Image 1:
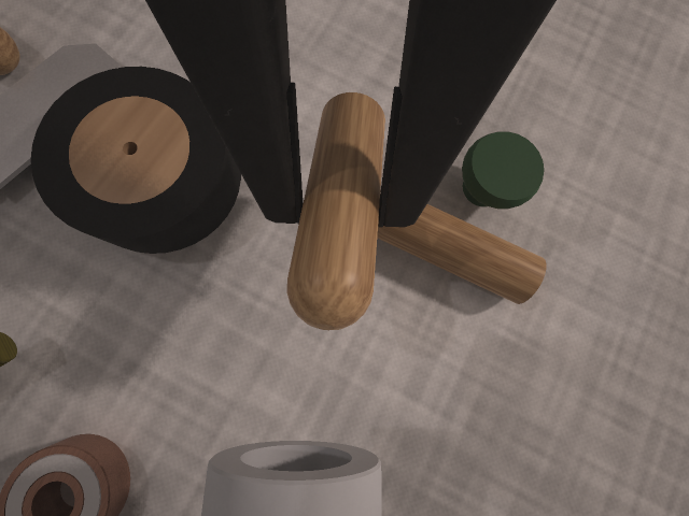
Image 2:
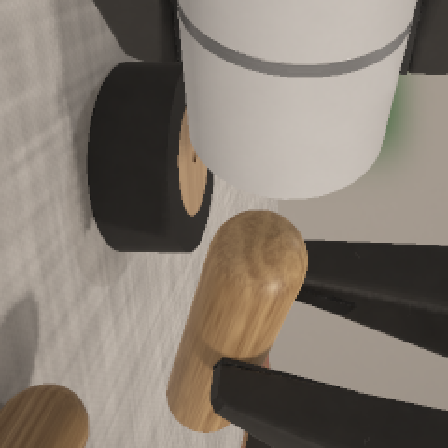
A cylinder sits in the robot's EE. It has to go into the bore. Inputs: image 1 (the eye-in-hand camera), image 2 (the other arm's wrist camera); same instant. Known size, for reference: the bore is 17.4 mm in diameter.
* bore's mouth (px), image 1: (297, 456)
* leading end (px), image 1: (324, 327)
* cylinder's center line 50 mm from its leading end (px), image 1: (351, 136)
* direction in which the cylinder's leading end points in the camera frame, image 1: [-0.10, 0.86, -0.50]
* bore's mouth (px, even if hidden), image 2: (286, 123)
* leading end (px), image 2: (269, 229)
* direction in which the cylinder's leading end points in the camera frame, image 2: [0.27, -0.74, -0.62]
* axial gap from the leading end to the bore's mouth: 20.4 mm
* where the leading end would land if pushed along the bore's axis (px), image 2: (274, 141)
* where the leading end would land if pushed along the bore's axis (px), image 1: (319, 454)
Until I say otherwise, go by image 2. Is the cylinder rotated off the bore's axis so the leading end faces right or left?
right
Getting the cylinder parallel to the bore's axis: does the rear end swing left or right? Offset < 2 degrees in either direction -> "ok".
right
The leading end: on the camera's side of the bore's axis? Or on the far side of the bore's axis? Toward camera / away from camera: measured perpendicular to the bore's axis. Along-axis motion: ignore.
camera's side
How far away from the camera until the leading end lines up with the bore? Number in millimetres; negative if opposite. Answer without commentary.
3.4
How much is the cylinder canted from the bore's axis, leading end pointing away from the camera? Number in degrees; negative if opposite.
5
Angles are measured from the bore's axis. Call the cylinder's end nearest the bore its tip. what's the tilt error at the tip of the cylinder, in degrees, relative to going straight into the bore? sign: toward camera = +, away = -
-5°
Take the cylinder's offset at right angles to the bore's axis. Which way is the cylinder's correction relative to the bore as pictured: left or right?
Right
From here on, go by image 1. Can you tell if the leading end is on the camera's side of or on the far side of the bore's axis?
far side
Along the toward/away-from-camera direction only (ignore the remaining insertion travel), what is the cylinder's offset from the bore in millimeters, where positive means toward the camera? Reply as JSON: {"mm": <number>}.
{"mm": -1.2}
